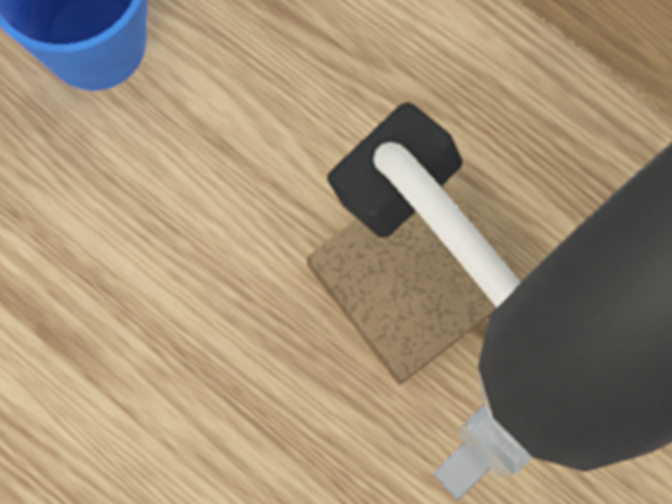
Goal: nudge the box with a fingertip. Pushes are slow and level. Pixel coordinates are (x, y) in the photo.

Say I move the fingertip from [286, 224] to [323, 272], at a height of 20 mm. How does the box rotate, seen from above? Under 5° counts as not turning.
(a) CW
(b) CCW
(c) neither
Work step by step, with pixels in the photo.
In the photo, it goes mostly down.
The center of mass is at [415, 274].
The push's line passes left of the center of mass.
Pushing down, left of the center of mass, turns it counterclockwise.
Answer: b
